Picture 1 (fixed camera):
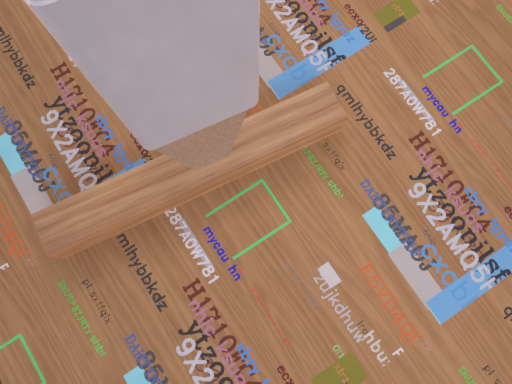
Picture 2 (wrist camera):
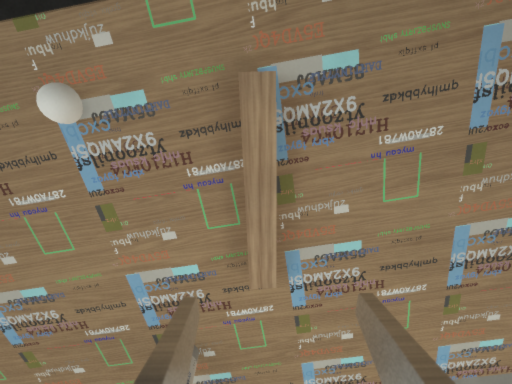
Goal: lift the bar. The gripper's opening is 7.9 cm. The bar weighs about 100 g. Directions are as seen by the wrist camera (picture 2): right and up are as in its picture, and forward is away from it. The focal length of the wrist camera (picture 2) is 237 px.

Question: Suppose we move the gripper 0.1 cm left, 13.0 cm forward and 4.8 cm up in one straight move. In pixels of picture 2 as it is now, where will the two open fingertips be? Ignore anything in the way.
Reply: (227, 200) and (302, 198)

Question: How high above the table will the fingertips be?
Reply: 0.7 cm

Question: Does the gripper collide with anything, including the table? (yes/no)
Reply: no

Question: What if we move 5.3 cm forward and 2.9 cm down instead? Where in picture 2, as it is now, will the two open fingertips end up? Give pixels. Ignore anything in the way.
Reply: (216, 310) and (325, 308)

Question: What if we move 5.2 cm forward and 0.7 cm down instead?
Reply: (216, 281) and (325, 279)
